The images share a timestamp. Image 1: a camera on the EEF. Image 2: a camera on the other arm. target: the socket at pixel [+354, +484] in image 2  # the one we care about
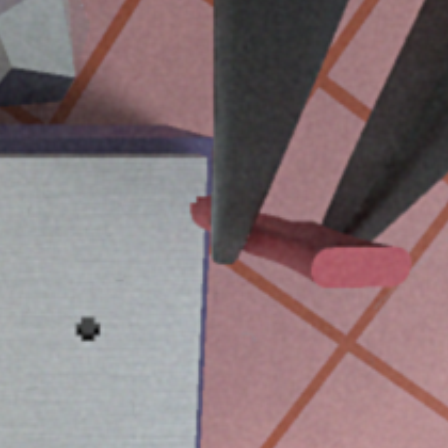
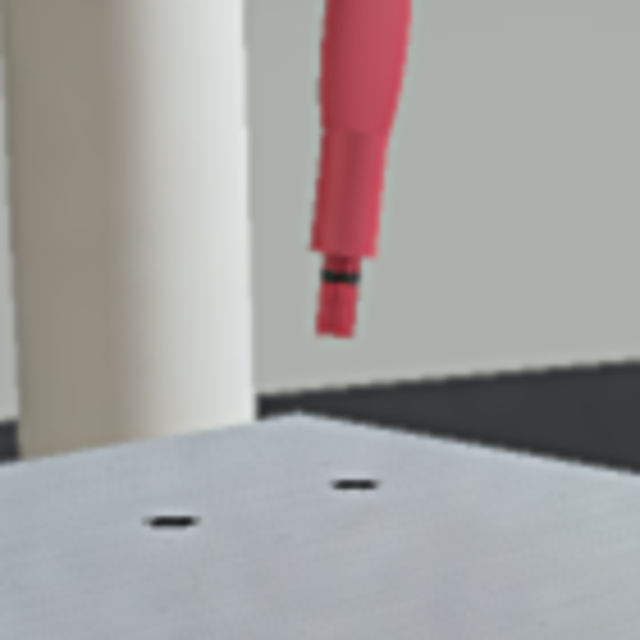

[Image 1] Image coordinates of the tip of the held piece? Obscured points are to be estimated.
(200, 207)

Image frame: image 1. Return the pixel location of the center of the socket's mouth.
(88, 329)

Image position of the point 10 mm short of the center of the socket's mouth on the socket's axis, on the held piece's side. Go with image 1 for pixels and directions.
(88, 341)

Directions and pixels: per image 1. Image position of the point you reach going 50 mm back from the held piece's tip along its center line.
(308, 247)

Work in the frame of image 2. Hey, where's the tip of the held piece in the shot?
(334, 336)

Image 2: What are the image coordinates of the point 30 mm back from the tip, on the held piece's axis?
(366, 26)

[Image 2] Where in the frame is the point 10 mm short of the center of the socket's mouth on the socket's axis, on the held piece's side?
(354, 367)

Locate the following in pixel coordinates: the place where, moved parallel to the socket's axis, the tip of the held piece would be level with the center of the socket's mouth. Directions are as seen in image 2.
(334, 425)

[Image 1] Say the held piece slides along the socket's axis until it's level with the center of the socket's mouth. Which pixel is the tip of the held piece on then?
(194, 202)

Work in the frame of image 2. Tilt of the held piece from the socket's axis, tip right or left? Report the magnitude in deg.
Left, 6.0°

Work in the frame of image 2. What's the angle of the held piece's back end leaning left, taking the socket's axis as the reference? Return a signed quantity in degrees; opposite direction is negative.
-6.0

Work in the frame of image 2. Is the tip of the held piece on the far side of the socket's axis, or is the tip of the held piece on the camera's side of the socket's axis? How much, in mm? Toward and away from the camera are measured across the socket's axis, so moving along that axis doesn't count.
Far side, 28.2 mm

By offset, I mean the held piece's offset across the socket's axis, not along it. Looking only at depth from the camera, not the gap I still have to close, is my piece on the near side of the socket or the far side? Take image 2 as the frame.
It's on the far side.

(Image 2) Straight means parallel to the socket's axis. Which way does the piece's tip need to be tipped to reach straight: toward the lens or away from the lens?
Away from the lens, by 5.7°.

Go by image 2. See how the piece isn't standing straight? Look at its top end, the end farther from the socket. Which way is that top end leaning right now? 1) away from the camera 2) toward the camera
1

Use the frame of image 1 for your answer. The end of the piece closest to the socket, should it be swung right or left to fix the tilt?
It should be swung right.

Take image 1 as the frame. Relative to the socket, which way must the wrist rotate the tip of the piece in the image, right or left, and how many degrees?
Right, 8.3 degrees
